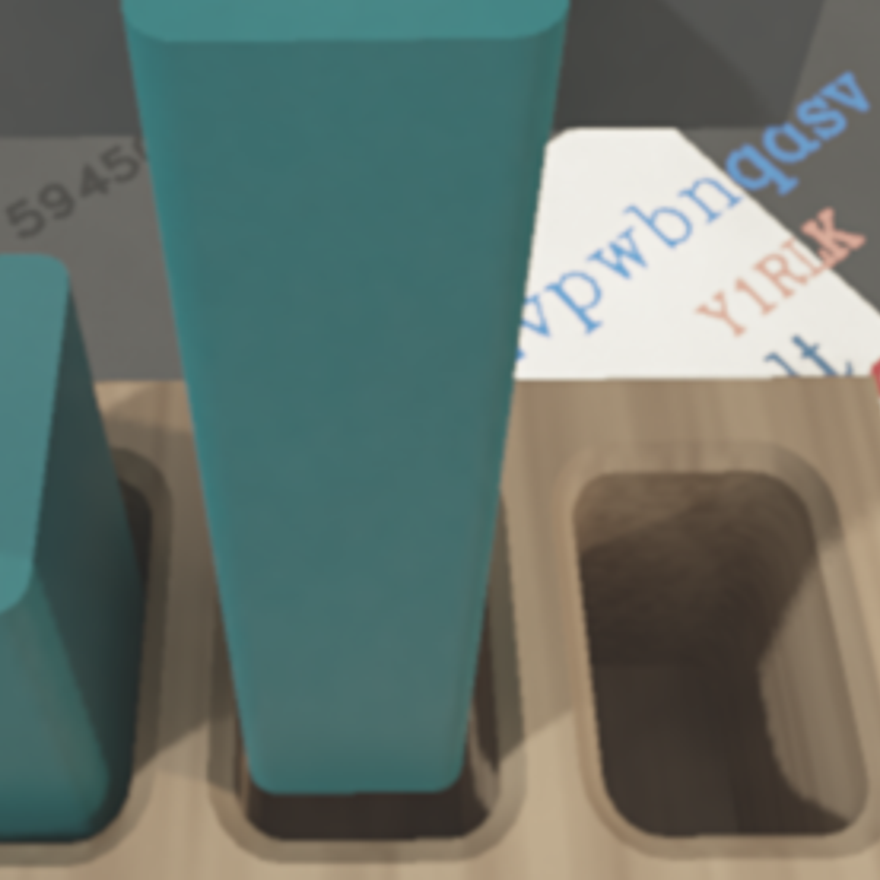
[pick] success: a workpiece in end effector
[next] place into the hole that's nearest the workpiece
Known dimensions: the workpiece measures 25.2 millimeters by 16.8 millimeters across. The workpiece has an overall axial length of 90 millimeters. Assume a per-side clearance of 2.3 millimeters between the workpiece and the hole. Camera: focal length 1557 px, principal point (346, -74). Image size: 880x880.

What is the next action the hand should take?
It's lined up and straight, so push it straight in.
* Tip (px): (353, 625)
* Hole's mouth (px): (365, 634)
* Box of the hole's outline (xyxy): [229, 463, 507, 835]
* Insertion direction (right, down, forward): [0.00, 0.70, 0.71]
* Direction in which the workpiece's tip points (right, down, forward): [0.01, 0.70, 0.71]
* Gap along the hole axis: 1.2 mm
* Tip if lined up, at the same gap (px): (365, 629)
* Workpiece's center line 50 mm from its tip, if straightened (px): (355, 311)
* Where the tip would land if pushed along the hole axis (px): (353, 630)
